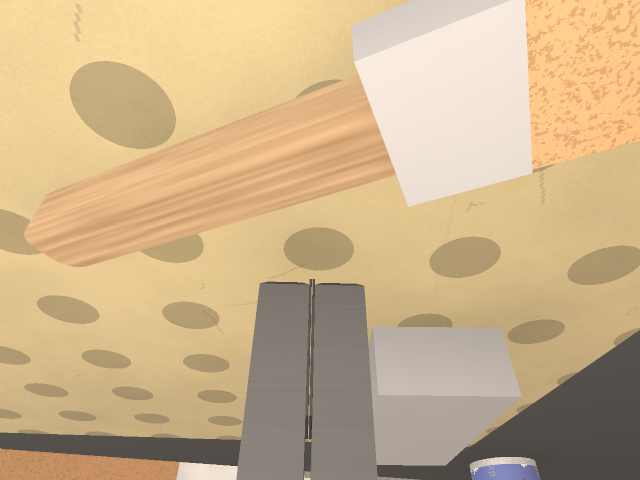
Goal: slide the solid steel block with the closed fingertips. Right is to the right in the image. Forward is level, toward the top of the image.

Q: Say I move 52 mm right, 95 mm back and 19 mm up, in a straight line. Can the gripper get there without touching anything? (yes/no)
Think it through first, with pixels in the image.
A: Path of the gripper's tip: (311, 298) to (433, 451)
Height above the table: 15 mm to 34 mm
After 41 mm, a finger hits the solid steel block at (406, 395).
Answer: no
